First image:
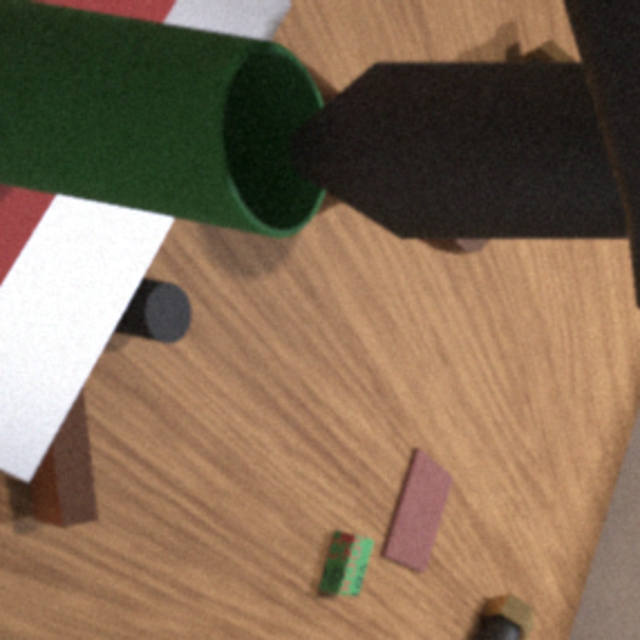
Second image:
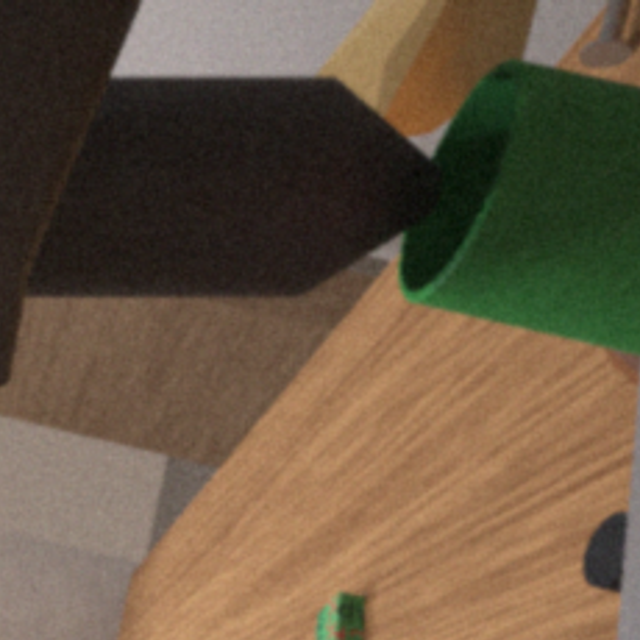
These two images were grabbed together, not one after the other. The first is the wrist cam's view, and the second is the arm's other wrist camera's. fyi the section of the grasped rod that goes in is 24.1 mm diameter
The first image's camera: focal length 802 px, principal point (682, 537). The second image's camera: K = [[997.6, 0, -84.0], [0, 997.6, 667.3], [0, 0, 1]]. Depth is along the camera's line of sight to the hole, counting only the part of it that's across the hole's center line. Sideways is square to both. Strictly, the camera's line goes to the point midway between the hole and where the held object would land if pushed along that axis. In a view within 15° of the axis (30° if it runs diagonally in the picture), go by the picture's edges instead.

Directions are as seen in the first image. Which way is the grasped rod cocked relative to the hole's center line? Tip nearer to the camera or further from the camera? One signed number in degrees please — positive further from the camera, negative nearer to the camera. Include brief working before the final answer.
If it were straight, the grasped rod would be seen about 56° from end-on
It's seen about 67° from end-on
Its back end leans 67 - 56 = 11° further from the camera, so its tip points nearer to the camera
Answer: -11

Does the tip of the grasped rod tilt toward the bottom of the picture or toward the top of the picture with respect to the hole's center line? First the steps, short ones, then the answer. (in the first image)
Tip at (298, 154)
30 mm back along its center line: (496, 154)
If it were straight, that would be at (485, 188)
The difference has a component of 36.5 px toward the top of the picture
At about 7.28 px/mm, that's 36.5 / 7.28 = 5.0 mm
Its back end leans asin(5.0 / 30) = 10° that way, so its tip points toward the bottom of the picture
Answer: down

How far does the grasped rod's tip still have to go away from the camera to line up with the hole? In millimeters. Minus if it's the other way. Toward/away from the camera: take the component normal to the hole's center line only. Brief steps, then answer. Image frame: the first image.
The first image: tip at (298, 154), hole at (280, 144)
The second image: tip at (429, 191), hole at (453, 186)
Let g be the gap along the axis, d the offset away from the first image's camera, and s the offset downward in the first image
s ≈ 0.9 mm
In the first image it looks 2.4 mm out along the axis: 0.82 g + 0.57 d = 2.4
In the second image it looks 1.1 mm across the axis (down is positive): 0.99 d - 0.12 s = 1.1
Solving: g = 2.1 mm, d = 1.2 mm
Answer: -1.2
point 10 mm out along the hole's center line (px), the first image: (342, 155)
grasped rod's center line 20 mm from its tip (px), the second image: (264, 191)
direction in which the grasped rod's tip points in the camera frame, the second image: [1.00, 0.00, 0.00]
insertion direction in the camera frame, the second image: [0.97, 0.24, -0.03]
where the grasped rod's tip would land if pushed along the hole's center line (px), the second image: (446, 195)
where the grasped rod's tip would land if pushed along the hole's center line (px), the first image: (285, 152)
